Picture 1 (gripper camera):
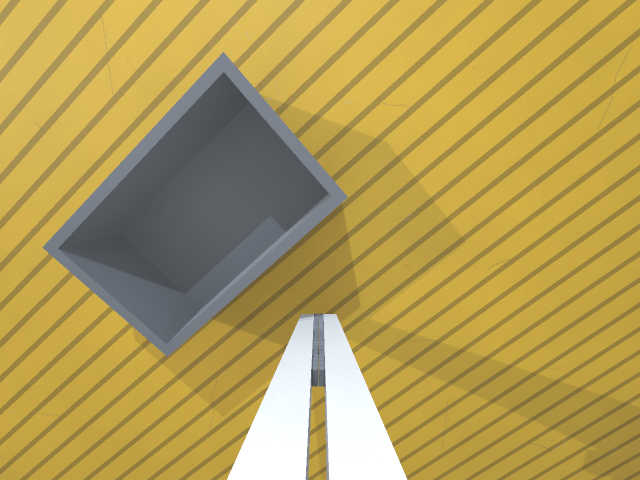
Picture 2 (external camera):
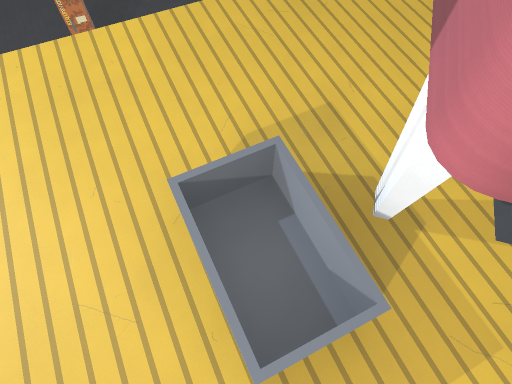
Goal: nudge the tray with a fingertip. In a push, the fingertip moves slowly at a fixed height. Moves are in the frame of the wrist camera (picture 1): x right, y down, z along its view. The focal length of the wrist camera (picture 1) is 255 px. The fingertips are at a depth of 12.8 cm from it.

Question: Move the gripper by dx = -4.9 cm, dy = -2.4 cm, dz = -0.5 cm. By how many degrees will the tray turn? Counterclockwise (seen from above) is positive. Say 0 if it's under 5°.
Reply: -21

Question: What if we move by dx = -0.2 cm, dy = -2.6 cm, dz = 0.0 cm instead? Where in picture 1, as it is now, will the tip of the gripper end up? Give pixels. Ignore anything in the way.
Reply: (315, 267)
